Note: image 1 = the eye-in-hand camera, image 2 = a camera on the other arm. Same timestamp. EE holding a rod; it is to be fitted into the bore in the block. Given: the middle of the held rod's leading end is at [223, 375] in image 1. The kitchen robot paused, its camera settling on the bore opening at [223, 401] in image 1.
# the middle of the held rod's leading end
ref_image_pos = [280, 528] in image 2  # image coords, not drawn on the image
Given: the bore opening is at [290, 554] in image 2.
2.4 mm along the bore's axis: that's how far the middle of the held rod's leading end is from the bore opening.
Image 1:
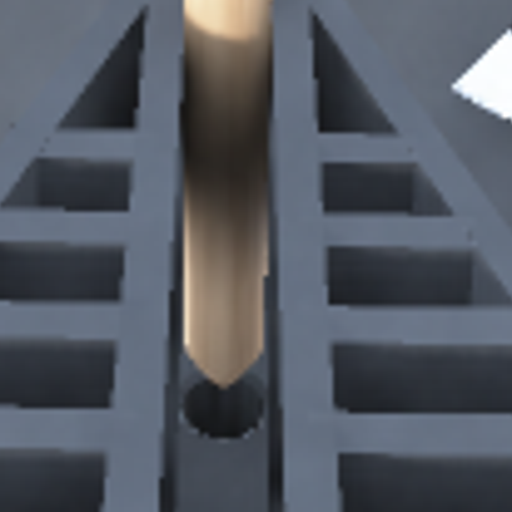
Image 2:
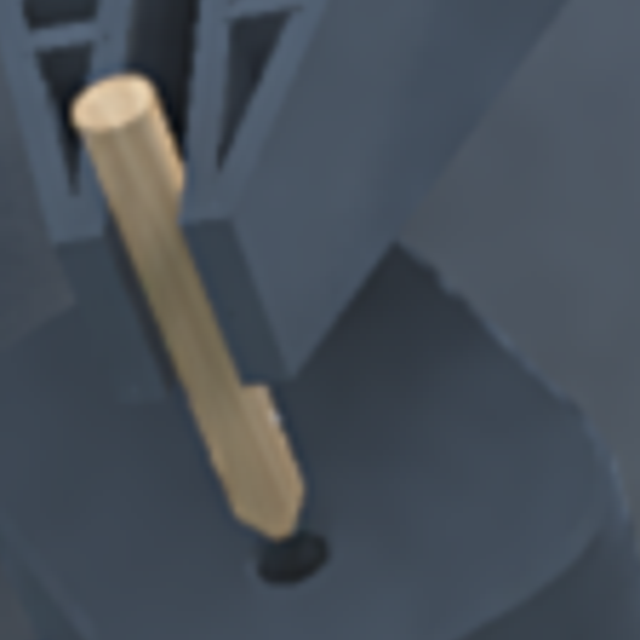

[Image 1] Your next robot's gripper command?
It's lined up and straight, so push it straight in.
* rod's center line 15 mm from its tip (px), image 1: [225, 194]
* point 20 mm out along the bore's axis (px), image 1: [226, 160]
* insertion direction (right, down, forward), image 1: [-0.01, 0.85, 0.53]
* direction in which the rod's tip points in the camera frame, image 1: [-0.01, 0.85, 0.53]
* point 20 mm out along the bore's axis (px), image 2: [200, 324]
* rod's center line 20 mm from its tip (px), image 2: [188, 295]
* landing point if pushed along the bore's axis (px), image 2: [290, 554]
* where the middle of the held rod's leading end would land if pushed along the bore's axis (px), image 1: [223, 401]
